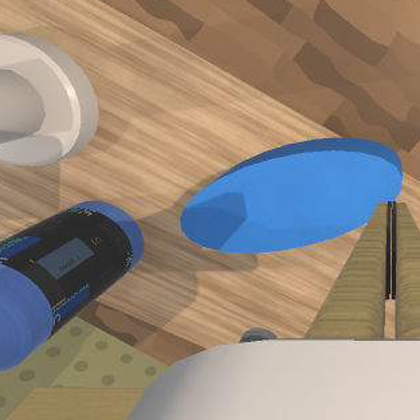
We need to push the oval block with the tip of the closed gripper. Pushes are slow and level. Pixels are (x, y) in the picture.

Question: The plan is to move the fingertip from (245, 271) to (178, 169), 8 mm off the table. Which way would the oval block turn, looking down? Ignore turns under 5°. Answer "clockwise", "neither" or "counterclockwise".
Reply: clockwise

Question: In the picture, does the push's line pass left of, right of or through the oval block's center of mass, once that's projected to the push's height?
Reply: Left of it

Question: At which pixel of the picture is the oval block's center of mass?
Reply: (296, 193)

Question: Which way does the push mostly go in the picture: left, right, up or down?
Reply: up
